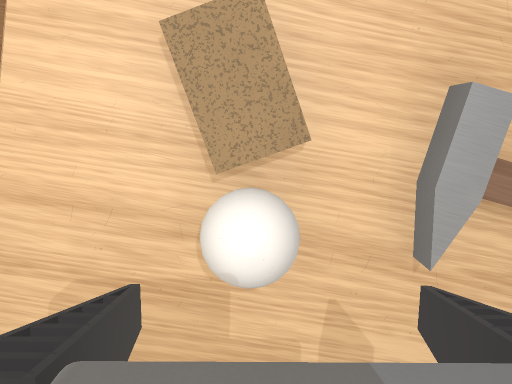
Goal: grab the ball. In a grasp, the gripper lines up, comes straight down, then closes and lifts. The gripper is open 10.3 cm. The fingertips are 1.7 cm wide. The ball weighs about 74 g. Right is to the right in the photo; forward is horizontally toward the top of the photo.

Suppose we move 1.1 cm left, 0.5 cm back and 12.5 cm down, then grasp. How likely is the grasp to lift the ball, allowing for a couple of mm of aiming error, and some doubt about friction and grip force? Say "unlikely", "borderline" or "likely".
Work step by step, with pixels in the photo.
Open fingertips: (174, 232) and (330, 233)
Their height above the table: 1.3 cm
Way in: clear.
The fingers overlap it by 4.8 cm from their tips.
Width at the pads: 6.1 cm
Once gripped, the pads press on it head-on.
Weight: about 74 g
Center of mass: (249, 237), 0.2 cm horizontally from the middle of where it's gripped
The pads can hold that.
Answer: likely
